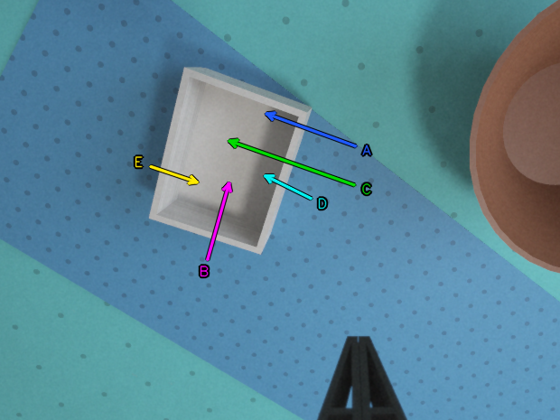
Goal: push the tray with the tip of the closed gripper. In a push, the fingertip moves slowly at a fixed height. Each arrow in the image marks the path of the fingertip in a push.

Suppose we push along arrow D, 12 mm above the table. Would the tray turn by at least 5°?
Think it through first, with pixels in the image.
The push goes from (311, 198) to (265, 175).
In the image, it goes mostly left.
The center of mass is at (234, 159).
The push's line passes through the center of mass.
Pushing left, through the center of mass, slides it with almost no turn.
Answer: No
